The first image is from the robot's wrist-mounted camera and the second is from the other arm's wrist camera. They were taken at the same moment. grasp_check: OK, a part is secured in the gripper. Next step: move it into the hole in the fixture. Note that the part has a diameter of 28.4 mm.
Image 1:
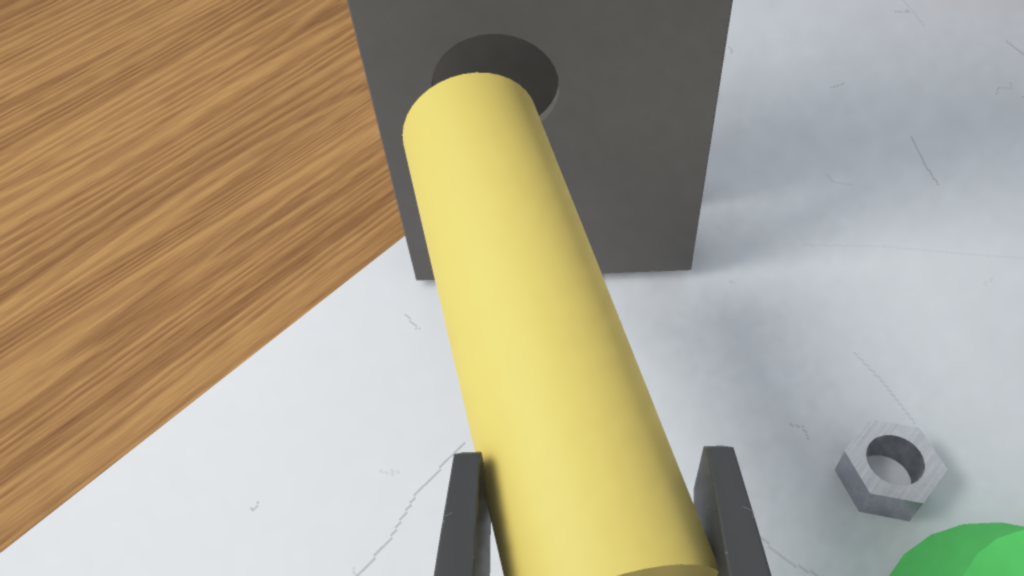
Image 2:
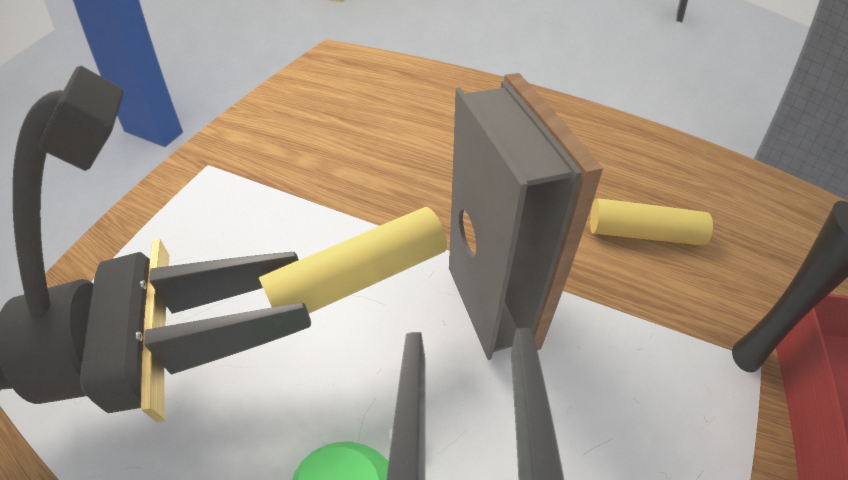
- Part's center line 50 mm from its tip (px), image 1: (528, 315)
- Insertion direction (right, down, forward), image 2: [0.96, -0.22, 0.18]
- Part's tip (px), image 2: (434, 229)
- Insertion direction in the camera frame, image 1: [0.01, -0.78, 0.62]
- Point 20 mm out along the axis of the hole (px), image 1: (493, 148)
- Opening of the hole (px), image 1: (495, 88)
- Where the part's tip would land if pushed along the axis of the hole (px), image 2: (465, 222)
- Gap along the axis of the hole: 19.1 mm
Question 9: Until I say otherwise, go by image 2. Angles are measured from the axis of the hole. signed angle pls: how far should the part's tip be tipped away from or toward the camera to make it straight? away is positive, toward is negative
-9°
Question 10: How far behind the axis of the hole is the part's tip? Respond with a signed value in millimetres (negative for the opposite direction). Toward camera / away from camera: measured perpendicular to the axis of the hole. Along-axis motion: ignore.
-0.5
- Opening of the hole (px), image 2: (467, 233)
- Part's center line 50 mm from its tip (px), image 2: (355, 264)
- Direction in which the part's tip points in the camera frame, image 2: [0.86, -0.38, 0.33]
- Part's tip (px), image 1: (470, 130)
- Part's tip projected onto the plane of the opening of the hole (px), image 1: (473, 73)
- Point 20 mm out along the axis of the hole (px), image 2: (434, 241)
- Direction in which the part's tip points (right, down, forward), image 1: [-0.23, -0.75, 0.62]
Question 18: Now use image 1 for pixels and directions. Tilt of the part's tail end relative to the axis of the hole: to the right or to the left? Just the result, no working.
Right
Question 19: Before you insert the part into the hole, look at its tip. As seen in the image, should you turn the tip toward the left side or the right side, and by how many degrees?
The right side, 13 degrees
